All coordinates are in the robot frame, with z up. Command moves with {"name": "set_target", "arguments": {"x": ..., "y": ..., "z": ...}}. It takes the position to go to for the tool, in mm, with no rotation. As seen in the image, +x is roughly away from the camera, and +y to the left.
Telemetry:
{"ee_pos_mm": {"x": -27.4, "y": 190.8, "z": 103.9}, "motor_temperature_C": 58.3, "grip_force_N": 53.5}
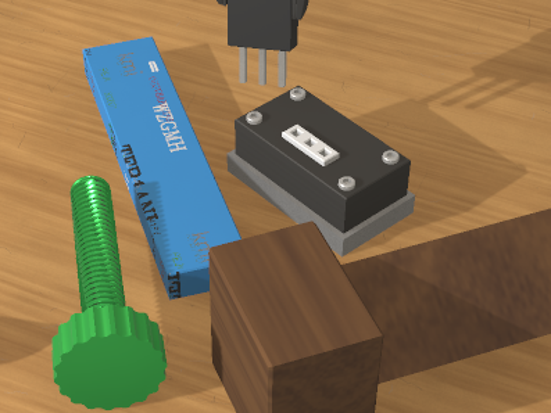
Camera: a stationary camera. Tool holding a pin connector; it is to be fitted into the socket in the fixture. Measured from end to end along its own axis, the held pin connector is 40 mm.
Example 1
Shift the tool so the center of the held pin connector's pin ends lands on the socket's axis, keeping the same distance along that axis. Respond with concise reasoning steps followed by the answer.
Now at {"x": -27.4, "y": 190.8, "z": 103.9}
Move by {"x": -22.4, "y": -16.6, "z": 0.0}
x: -27.4 - 22.4 = -49.8
y: 190.8 - 16.6 = 174.2
z: 103.9 + 0.0 = 103.9
So: {"name": "set_target", "arguments": {"x": -49.8, "y": 174.2, "z": 103.9}}
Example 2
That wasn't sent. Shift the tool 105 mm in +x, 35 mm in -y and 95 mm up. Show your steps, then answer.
Now at {"x": -27.4, "y": 190.8, "z": 103.9}
Move by {"x": 105.0, "y": -35.0, "z": 95.0}
x: -27.4 + 105.0 = 77.6
y: 190.8 - 35.0 = 155.8
z: 103.9 + 95.0 = 198.9
So: {"name": "set_target", "arguments": {"x": 77.6, "y": 155.8, "z": 198.9}}
